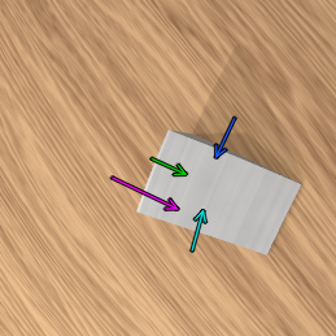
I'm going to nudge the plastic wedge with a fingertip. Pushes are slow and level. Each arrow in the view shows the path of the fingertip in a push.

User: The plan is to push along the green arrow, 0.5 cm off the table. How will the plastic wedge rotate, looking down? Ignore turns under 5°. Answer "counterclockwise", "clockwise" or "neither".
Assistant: neither
